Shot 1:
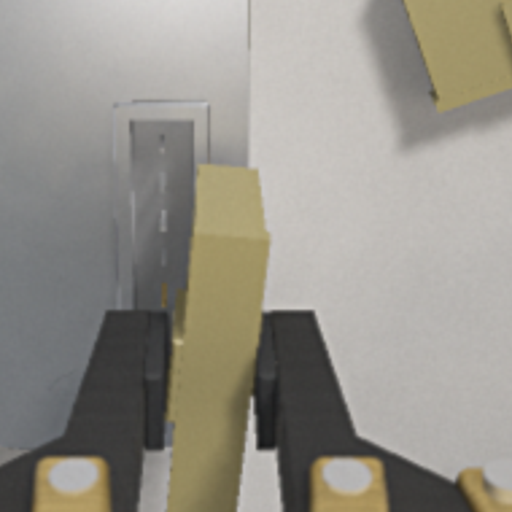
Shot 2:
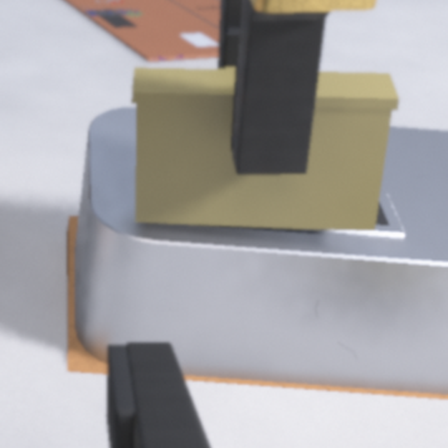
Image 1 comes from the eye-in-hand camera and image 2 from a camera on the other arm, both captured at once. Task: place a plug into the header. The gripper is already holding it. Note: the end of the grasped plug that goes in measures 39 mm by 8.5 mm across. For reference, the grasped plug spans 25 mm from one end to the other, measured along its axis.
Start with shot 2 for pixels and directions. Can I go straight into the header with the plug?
No. Tilt the plug's rear end 6.5° to the right, pivoting on its leading end. Roll it 5.4° anticlockwise, as seen from its rear end. Shift the plug 2.9 mm to the right and 8.6 mm away from the viewer. Then slide it straight in.
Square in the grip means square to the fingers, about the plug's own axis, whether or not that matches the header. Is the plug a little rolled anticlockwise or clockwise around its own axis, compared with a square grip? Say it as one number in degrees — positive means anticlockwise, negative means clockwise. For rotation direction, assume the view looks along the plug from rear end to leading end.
-5.4
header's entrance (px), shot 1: [163, 251]
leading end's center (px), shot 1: [214, 290]
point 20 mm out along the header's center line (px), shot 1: [161, 305]
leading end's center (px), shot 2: [251, 213]
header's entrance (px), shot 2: [272, 202]
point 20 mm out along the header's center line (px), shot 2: [294, 104]
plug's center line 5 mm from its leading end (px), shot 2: [253, 188]
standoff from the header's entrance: 2.4 mm
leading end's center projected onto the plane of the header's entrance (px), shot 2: [249, 225]
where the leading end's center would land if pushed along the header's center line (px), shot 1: [214, 283]
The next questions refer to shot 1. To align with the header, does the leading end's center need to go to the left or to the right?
left
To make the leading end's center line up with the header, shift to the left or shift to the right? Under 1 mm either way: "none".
left
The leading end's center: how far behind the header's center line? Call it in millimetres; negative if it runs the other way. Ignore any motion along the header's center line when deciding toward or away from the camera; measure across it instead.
5.4
